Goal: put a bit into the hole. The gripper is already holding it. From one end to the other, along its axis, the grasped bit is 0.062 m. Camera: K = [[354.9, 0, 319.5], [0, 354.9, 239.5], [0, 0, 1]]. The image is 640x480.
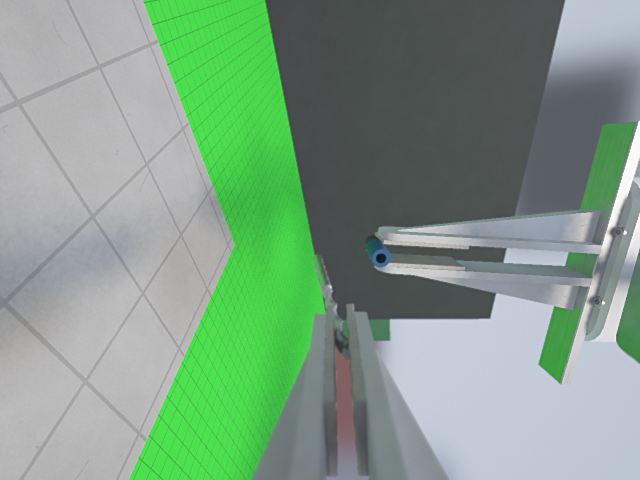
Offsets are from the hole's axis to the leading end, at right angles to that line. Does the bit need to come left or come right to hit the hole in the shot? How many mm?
Right, 25.3 mm
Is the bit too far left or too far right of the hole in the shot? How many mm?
Left, 25.3 mm
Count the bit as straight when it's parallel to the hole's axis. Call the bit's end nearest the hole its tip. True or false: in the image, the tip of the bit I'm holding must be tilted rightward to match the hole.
True
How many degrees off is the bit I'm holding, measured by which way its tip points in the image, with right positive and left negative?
-5°
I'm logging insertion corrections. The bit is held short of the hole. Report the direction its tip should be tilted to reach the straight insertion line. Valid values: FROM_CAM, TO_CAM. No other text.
FROM_CAM
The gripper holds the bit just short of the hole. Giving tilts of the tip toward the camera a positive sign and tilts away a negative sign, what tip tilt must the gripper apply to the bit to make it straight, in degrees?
-7°
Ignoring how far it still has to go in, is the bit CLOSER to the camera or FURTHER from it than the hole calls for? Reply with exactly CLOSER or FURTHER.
CLOSER
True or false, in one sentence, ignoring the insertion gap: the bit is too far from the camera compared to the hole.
False, it is not too far from the camera.
